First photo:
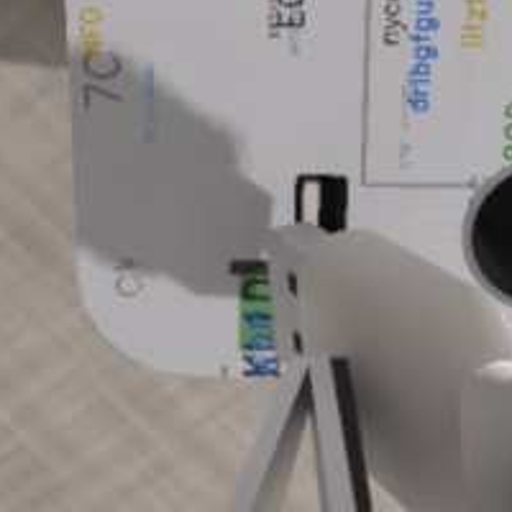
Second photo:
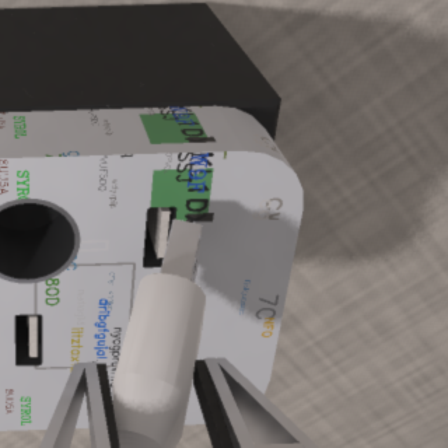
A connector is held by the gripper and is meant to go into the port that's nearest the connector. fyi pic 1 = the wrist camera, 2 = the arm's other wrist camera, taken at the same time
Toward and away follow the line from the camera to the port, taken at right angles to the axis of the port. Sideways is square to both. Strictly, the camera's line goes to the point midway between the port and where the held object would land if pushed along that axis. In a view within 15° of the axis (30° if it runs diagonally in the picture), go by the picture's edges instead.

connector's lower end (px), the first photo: (291, 288)
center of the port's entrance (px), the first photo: (320, 232)
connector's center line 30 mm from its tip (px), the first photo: (466, 416)
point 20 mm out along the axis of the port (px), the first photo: (336, 368)
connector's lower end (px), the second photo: (185, 245)
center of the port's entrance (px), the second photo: (159, 238)
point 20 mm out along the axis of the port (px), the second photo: (188, 323)
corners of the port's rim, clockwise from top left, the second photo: (147, 207), (177, 206), (171, 267), (142, 268)
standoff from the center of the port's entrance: 5.3 mm
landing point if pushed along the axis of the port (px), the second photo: (178, 225)
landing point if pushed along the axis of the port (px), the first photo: (289, 255)
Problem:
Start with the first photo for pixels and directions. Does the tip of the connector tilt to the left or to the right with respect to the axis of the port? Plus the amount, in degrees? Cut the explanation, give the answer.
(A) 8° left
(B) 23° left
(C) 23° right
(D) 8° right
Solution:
B
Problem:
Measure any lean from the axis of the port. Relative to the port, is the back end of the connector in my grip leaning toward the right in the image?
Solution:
Yes
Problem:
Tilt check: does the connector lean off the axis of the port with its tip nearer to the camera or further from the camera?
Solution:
further
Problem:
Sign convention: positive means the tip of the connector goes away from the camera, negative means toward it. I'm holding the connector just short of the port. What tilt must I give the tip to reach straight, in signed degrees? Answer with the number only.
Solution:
-14
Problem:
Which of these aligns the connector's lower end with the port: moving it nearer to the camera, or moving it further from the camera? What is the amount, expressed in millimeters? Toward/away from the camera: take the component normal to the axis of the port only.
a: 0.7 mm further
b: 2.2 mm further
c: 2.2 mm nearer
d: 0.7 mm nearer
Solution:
c
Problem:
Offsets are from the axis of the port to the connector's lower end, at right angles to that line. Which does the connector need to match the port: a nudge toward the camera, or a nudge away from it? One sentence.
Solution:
It needs a nudge toward the camera.
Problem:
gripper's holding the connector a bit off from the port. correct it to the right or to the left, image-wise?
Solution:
to the right
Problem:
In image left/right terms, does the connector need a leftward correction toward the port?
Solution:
No
